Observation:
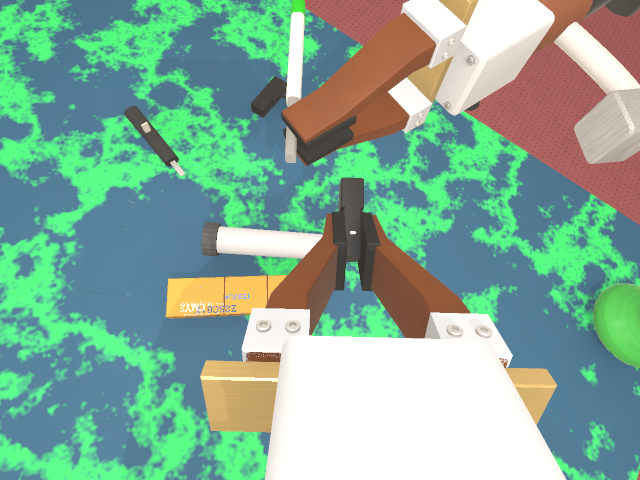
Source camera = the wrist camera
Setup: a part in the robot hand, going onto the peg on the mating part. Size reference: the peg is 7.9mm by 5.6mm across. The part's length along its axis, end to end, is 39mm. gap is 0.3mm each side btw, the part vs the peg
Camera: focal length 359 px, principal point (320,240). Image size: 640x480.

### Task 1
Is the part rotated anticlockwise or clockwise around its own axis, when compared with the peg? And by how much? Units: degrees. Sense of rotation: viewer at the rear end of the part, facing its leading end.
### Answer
clockwise, 2 degrees
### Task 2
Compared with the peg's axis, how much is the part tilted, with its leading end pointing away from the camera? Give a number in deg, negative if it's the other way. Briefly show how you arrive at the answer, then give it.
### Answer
If it were straight, the part would be seen about 61° from end-on
It's seen about 67° from end-on
Its rear end leans 67 - 61 = 6° further from the camera, so its leading end points nearer to the camera
Final answer: -6
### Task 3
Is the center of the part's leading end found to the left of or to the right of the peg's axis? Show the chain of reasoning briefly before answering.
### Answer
Leading end at (350,183), peg at (290,158)
Gap along the axis ≈ 12.9 mm
Pushed straight on, it lands at (350,160)
Its miss has a component of 60.1 px to the right
Scale that way ≈ 1.95 px/mm
Offset = 60.1 / 1.95 = 30.8 mm
Final answer: right
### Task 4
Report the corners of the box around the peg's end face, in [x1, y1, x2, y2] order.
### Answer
[284, 154, 296, 162]
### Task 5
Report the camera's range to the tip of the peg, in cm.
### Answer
18.9 cm
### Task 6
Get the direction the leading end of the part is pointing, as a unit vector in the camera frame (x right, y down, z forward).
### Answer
[0.02, -0.97, 0.24]
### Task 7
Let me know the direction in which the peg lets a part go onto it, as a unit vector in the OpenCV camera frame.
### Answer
[0.02, -0.94, 0.34]
